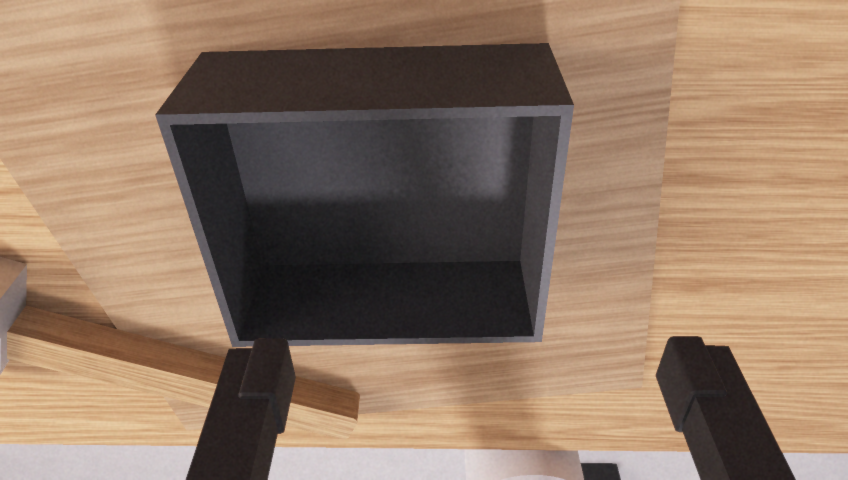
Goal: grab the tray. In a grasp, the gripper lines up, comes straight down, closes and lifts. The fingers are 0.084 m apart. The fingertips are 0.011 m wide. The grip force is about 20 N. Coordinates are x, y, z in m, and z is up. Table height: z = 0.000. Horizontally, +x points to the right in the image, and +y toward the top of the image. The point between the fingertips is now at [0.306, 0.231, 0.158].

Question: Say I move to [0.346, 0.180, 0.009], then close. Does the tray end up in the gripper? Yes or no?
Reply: Yes
